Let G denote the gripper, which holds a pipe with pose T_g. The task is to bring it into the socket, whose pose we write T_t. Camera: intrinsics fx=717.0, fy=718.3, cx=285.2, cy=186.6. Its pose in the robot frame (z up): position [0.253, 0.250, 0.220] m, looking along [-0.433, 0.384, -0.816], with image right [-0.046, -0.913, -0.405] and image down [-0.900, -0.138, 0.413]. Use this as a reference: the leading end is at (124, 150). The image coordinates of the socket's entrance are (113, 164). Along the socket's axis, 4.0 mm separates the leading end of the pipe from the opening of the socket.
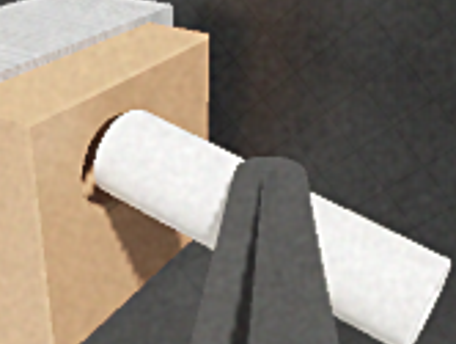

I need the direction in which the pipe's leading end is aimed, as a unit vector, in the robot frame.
[0.28, 0.96, -0.08]
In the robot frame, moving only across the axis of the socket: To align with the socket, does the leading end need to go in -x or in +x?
-x
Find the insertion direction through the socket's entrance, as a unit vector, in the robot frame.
[0.13, 0.99, 0.00]
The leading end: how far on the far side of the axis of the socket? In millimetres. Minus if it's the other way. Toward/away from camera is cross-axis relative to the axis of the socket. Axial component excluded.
-3.2
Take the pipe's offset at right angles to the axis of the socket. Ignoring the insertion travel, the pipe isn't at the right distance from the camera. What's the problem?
It's too close to the camera.
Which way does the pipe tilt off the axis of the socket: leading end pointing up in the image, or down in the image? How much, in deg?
Up, 10°
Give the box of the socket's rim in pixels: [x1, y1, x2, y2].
[85, 120, 139, 207]
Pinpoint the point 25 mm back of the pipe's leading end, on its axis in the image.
(205, 192)
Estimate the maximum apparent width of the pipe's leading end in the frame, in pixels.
89 px
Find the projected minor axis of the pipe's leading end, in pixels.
47 px
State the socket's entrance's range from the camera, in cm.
19.0 cm
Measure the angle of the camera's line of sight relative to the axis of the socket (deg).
57°
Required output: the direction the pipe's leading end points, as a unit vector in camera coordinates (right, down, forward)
[-0.85, -0.42, 0.31]
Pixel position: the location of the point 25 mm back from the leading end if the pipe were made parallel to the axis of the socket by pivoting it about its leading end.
(211, 175)
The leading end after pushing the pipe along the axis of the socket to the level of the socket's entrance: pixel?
(111, 147)
